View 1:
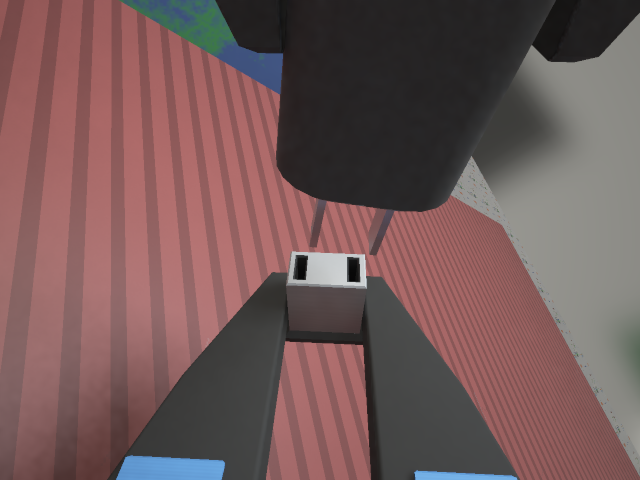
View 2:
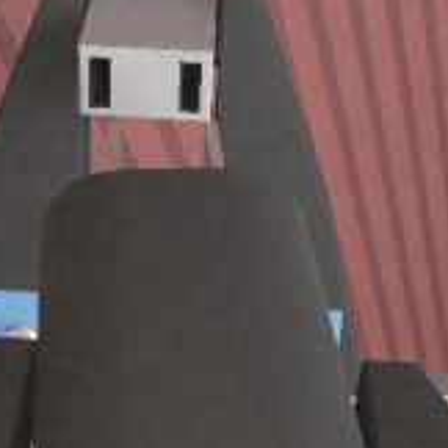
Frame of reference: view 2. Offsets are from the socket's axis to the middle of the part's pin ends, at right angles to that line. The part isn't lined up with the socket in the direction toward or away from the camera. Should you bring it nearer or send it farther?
Nearer
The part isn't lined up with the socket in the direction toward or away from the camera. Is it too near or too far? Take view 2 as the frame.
Too far
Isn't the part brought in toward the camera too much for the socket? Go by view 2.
No
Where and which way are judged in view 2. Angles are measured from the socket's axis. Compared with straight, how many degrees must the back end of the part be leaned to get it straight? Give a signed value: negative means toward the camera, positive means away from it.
-3°
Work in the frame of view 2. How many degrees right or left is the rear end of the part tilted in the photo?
8° right.
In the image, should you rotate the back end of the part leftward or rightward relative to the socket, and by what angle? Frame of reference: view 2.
Leftward, 8°
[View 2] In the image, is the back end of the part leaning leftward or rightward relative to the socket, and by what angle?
Rightward, 8°
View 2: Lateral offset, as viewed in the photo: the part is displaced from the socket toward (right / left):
Right
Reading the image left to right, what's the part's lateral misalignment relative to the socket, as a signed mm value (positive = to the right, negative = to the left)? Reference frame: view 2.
+3.4 mm
